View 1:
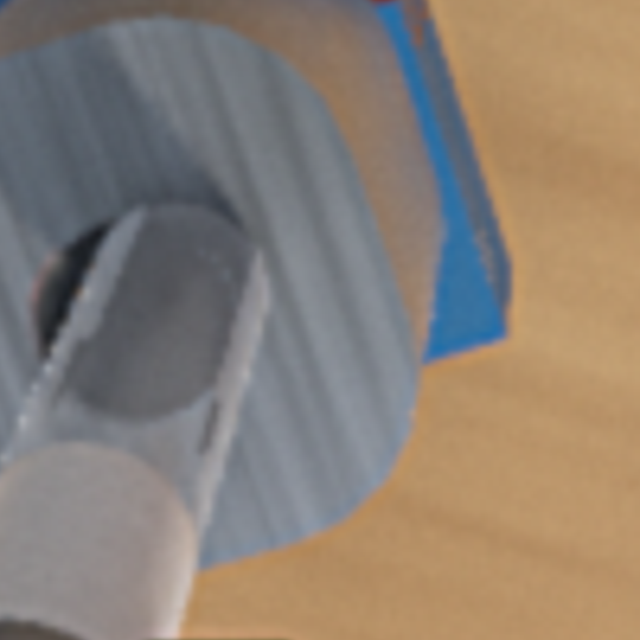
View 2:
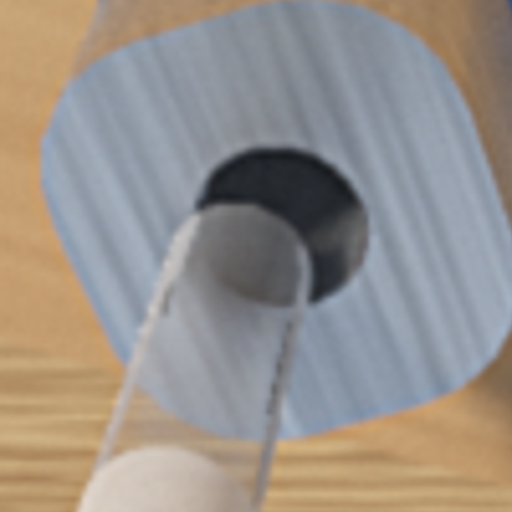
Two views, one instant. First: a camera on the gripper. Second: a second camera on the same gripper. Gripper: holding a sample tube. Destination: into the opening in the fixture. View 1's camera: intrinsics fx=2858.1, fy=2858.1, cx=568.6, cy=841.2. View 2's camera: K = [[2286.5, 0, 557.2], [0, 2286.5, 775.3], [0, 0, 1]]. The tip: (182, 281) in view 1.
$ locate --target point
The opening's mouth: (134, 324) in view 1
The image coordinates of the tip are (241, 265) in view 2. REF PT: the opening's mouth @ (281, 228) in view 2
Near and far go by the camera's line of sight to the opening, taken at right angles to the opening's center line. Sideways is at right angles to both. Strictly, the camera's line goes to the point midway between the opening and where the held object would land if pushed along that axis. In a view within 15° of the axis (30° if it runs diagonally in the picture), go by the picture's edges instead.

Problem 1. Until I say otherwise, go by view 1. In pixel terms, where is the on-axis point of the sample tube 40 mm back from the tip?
(68, 595)

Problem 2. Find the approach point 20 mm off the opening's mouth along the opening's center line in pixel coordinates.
(77, 437)

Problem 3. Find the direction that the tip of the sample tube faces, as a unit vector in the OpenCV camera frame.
[0.00, -0.50, 0.87]

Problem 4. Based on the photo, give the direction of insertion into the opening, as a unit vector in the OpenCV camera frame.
[0.00, -0.44, 0.90]

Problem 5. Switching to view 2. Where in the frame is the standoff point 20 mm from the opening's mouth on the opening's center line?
(250, 382)

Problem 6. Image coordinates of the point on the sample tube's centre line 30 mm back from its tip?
(181, 482)

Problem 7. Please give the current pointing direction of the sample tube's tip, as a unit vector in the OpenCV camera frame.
[0.00, -0.59, 0.81]

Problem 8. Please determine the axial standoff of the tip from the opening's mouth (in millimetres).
0.5 mm

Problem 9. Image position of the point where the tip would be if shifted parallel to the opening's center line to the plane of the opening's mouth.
(242, 262)

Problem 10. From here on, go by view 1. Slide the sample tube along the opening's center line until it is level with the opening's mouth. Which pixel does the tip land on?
(183, 279)

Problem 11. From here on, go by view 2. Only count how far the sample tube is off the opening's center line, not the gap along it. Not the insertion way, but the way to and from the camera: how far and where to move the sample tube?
3.2 mm closer to the camera

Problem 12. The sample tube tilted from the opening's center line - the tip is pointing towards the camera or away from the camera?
away

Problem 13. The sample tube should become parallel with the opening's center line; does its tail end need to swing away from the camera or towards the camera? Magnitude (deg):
away, 4°

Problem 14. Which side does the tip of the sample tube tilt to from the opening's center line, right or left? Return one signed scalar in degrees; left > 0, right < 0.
-1

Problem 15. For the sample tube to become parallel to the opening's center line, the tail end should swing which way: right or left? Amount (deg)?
right, 1°

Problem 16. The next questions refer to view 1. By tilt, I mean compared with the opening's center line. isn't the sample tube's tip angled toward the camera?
yes

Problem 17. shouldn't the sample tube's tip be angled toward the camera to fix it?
no
